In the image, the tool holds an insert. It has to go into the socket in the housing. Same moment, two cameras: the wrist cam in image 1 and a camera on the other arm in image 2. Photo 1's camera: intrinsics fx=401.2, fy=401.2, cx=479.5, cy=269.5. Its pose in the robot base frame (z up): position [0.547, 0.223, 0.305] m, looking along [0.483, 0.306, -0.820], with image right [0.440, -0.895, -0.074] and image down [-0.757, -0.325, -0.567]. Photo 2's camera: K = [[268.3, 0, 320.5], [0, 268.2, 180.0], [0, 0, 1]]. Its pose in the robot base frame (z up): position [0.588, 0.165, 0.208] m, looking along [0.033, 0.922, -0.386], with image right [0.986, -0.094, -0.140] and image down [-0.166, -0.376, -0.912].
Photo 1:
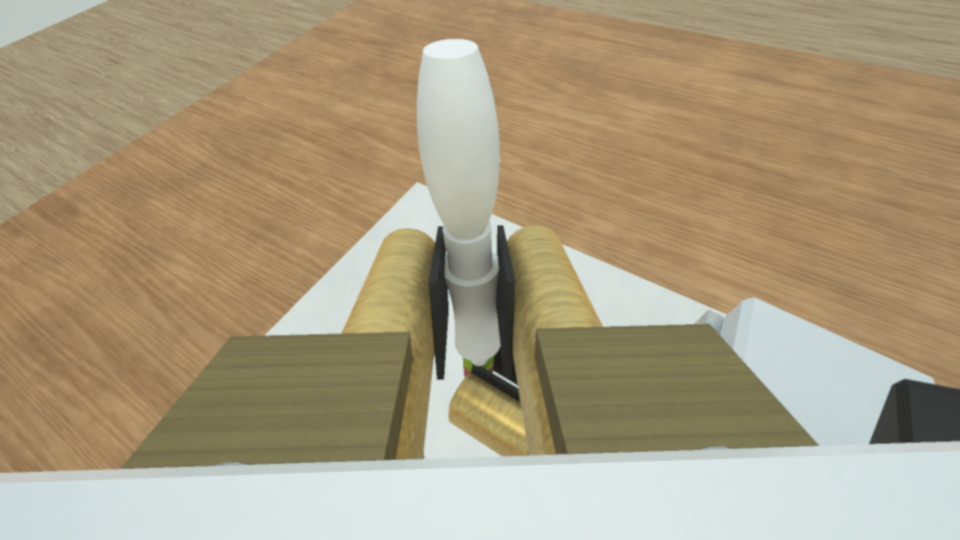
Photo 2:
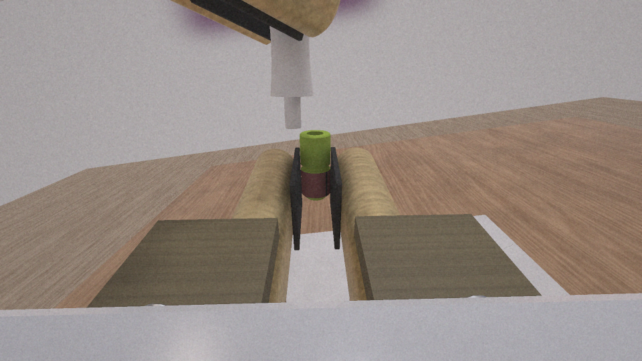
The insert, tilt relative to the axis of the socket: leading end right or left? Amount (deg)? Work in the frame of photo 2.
left, 1°
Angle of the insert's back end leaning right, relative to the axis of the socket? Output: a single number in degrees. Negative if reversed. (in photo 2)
1
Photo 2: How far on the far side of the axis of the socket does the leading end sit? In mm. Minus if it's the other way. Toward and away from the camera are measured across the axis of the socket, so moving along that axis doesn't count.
-4
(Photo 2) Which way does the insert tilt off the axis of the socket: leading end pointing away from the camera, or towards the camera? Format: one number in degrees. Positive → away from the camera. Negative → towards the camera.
-3
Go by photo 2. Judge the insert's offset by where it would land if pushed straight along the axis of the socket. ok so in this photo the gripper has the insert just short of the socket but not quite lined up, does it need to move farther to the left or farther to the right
farther to the right
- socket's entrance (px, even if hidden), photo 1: [478, 339]
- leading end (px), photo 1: [479, 358]
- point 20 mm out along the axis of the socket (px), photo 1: [477, 302]
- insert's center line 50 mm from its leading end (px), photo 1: [467, 233]
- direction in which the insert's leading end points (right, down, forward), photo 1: [0.05, 0.68, 0.73]
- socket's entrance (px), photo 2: [315, 133]
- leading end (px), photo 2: [293, 127]
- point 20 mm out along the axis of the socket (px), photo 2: [313, 69]
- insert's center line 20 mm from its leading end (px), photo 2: [290, 59]
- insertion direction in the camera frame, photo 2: [0.01, 0.92, 0.40]
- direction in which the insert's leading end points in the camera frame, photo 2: [0.00, 0.94, 0.34]
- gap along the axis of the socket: 3 mm
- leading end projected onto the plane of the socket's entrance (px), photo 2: [293, 136]
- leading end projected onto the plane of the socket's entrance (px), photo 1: [479, 363]
